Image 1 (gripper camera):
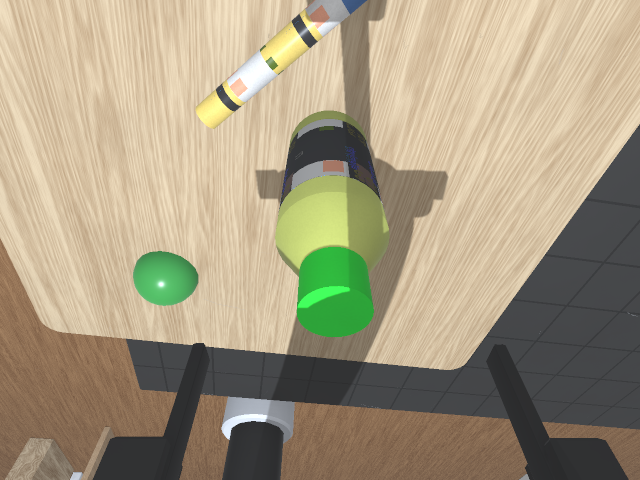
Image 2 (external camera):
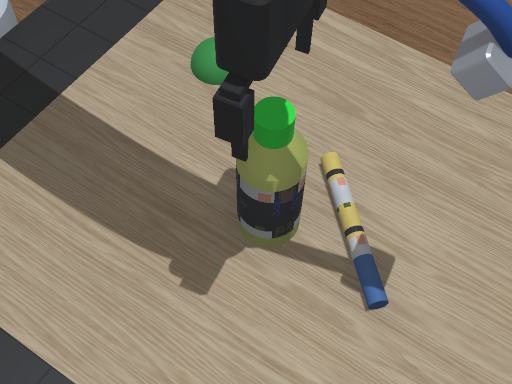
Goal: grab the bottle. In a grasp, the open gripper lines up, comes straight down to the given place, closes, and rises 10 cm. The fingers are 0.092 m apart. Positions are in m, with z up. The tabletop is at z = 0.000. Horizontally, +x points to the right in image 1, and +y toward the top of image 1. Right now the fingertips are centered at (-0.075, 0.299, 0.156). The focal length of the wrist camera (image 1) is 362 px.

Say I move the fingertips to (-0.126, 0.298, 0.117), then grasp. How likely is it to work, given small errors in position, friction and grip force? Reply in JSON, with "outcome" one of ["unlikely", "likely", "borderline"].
{"outcome": "unlikely"}

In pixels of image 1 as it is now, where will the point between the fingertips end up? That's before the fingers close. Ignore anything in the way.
(221, 270)
